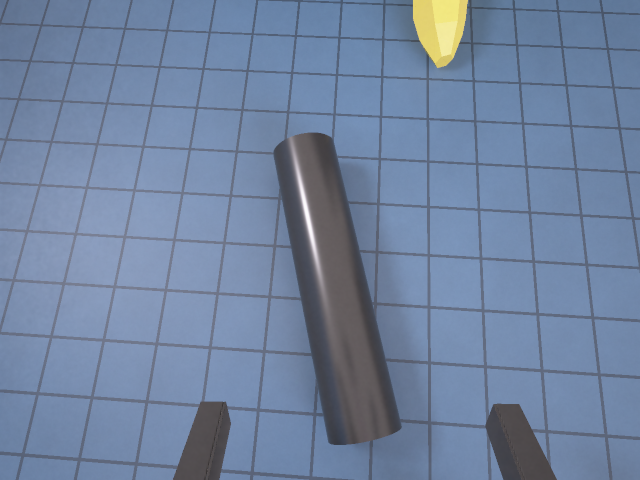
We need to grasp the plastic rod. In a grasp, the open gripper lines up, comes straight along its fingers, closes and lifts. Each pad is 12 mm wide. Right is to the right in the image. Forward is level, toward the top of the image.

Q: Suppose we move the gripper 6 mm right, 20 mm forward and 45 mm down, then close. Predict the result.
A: It slips out of the fingers as they lift.

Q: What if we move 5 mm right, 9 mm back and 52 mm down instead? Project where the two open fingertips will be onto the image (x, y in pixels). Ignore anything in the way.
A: (265, 419) and (457, 420)

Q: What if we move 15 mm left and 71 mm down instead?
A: (231, 393) and (403, 394)
